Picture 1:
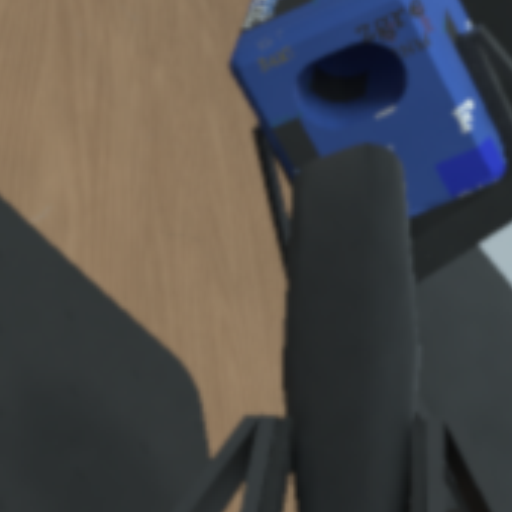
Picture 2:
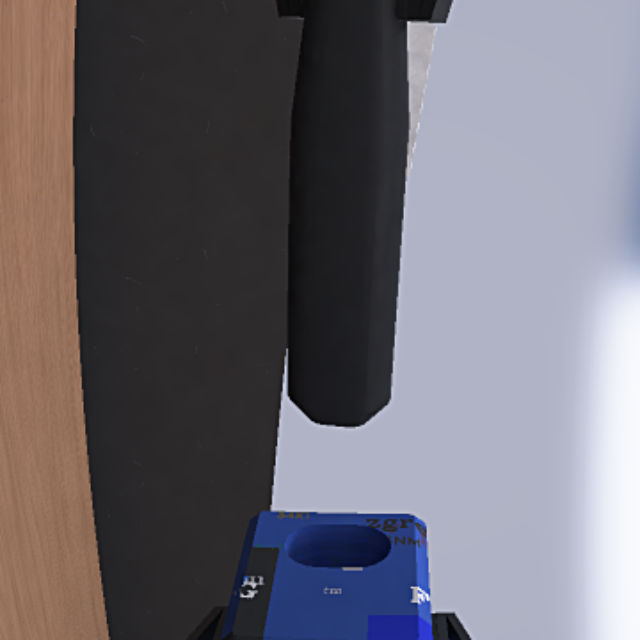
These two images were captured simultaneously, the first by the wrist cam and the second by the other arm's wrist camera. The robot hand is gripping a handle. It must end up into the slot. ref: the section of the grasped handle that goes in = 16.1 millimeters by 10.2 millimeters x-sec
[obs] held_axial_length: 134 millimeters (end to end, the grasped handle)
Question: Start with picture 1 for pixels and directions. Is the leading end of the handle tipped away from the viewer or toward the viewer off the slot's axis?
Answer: toward
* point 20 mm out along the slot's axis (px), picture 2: (335, 446)
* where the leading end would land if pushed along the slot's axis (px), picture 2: (340, 551)
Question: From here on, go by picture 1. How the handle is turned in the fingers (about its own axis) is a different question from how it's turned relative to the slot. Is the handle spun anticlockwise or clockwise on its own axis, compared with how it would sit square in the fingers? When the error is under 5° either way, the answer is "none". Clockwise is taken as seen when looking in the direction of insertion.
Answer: anticlockwise
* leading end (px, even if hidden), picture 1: (347, 168)
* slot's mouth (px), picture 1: (350, 85)
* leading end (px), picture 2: (338, 415)
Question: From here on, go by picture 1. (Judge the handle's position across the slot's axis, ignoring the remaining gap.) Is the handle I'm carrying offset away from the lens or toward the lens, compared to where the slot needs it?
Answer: It's offset away from the lens.
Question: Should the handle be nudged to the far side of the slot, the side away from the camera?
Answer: No
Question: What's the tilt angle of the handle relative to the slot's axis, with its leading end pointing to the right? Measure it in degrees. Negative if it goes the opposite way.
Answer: -4
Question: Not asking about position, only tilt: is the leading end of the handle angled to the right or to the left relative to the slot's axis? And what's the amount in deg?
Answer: left, 4°
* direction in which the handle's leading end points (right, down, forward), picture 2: [-0.06, 0.89, 0.45]
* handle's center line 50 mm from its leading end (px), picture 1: (350, 385)
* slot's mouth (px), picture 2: (337, 545)
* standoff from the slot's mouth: 26.5 mm
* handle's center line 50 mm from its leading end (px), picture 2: (351, 95)
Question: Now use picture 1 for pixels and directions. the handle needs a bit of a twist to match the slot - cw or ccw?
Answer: ccw
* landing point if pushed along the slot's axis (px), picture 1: (358, 92)
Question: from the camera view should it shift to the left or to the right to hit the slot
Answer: to the left
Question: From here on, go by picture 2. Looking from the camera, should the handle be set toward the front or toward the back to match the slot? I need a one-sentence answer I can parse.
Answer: It should be set toward the back.
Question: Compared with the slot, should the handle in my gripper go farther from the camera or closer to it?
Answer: It should go farther from the camera.
